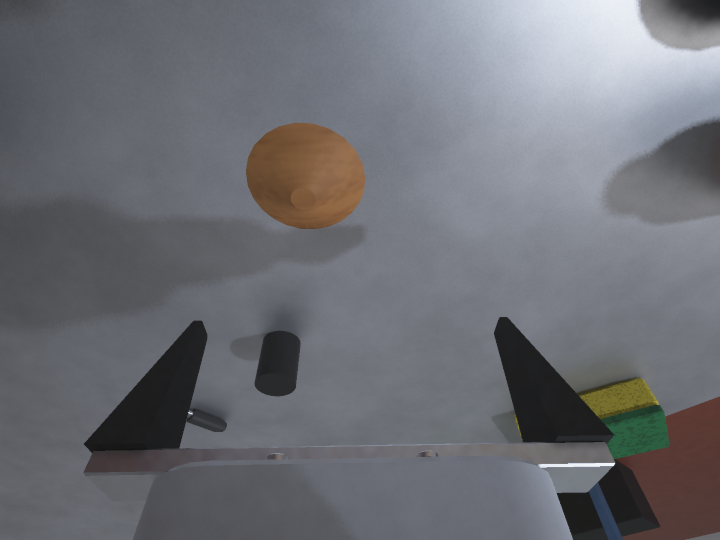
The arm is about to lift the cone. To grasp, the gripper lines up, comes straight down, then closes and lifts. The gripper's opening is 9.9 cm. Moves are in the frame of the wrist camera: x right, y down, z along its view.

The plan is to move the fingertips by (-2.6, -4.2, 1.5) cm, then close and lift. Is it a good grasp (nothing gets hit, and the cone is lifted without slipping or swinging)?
No
